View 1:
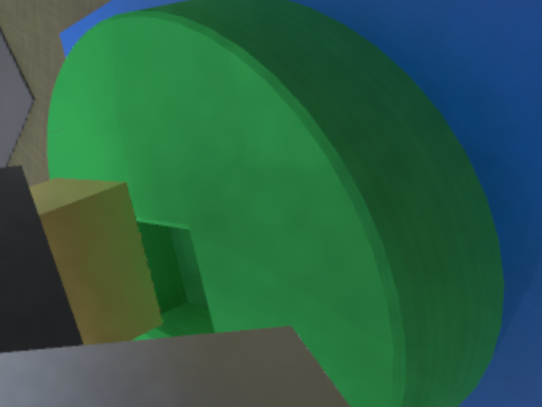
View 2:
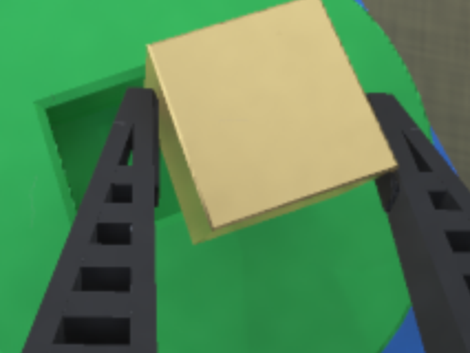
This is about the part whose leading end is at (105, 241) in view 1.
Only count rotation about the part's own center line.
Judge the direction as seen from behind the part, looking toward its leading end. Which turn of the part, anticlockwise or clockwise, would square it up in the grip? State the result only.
Clockwise

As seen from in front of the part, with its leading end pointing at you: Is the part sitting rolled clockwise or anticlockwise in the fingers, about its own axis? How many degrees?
Clockwise, 19°

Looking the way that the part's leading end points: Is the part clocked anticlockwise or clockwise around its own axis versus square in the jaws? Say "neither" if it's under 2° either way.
Anticlockwise
